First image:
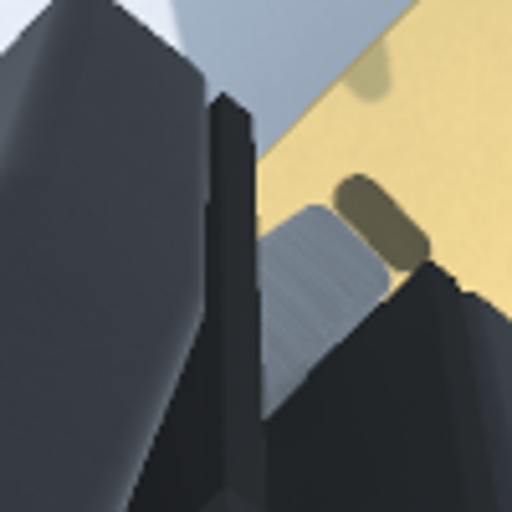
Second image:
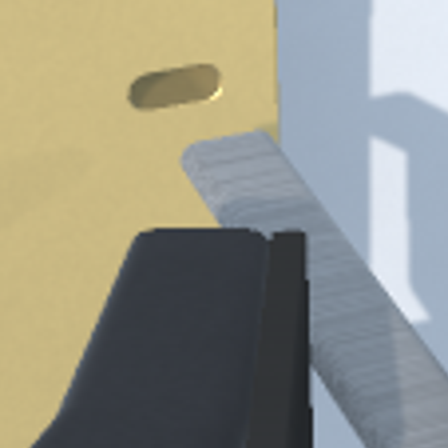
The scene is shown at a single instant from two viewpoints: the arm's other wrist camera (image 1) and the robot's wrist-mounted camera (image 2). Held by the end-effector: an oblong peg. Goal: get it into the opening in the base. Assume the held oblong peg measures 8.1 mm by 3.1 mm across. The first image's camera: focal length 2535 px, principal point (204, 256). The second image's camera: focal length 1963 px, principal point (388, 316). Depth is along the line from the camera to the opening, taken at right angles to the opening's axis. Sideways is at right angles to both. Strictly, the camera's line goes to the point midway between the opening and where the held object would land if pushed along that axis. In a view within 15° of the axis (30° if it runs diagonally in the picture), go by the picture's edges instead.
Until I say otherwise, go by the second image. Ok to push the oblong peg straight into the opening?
Yes. It's lined up and straight, so slide it straight in.

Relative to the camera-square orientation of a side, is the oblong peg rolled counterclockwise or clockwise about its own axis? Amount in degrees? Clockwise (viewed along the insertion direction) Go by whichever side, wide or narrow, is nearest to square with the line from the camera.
clockwise, 28.6°
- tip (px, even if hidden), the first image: (343, 252)
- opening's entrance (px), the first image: (381, 223)
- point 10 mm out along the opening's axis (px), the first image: (353, 246)
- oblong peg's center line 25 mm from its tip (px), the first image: (267, 316)
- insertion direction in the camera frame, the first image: [0.26, -0.16, 0.95]
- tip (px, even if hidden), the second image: (225, 149)
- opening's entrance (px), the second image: (176, 88)
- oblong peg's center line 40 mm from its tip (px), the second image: (420, 429)
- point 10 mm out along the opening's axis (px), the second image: (214, 137)
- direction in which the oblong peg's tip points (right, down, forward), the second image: [-0.39, -0.53, 0.75]
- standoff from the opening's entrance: 13 mm
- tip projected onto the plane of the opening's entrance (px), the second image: (176, 86)
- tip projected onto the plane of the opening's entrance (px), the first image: (379, 224)

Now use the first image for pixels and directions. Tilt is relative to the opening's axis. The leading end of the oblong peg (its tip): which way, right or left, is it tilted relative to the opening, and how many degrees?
Left, 1.8°

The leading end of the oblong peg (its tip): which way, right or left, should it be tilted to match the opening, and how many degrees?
Right, 1.8°
